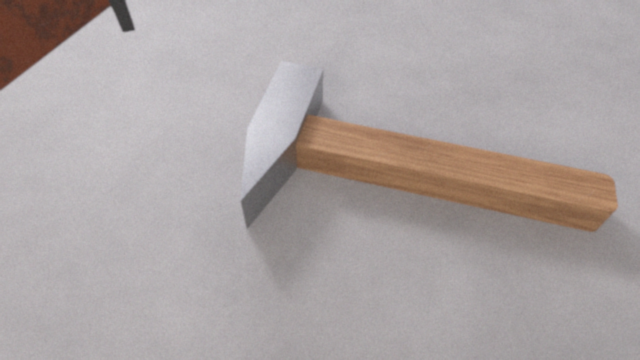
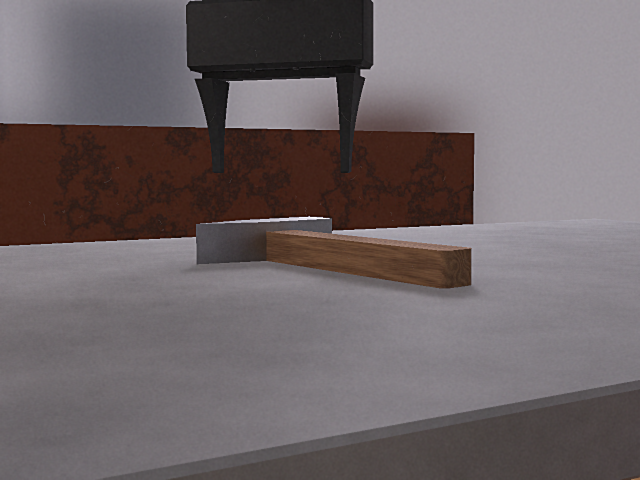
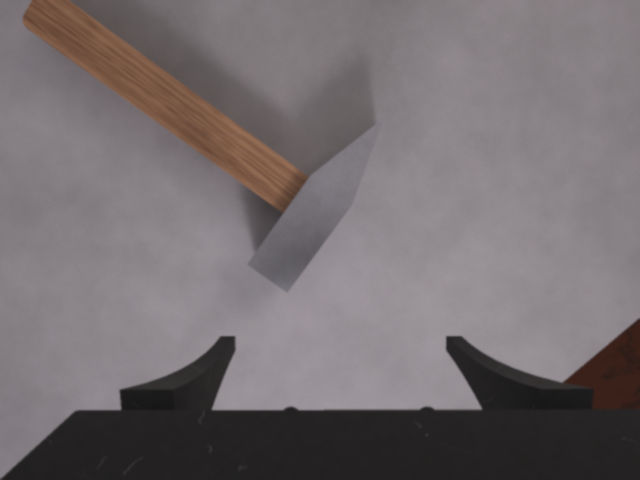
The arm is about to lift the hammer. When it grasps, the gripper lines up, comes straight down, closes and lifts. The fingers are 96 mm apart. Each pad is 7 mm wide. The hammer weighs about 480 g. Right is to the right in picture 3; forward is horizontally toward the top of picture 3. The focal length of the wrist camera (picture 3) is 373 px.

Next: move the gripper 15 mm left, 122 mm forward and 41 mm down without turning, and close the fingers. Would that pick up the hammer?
No.

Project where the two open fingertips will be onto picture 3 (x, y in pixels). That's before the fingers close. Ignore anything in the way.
(216, 85) and (400, 86)

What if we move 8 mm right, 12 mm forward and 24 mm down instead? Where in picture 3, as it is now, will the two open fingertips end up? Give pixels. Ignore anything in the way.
(261, 300) and (447, 300)

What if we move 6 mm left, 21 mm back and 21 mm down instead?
(234, 364) and (419, 363)

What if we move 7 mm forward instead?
(235, 328) and (446, 328)

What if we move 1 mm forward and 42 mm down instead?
(251, 310) and (420, 310)
